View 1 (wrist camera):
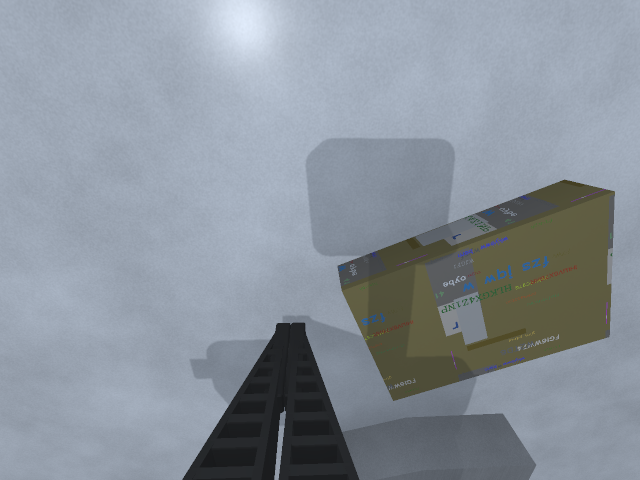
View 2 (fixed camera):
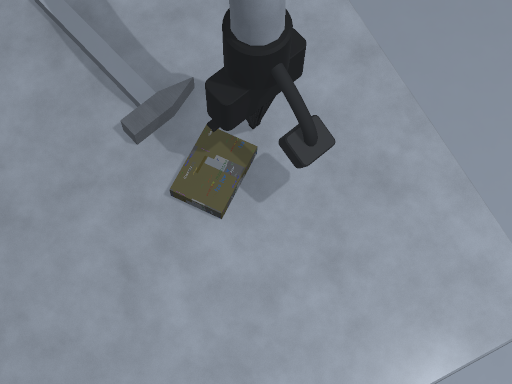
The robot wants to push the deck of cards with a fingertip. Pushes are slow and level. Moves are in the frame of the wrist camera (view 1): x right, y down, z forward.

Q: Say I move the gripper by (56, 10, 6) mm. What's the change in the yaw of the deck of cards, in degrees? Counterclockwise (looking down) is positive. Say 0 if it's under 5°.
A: 21
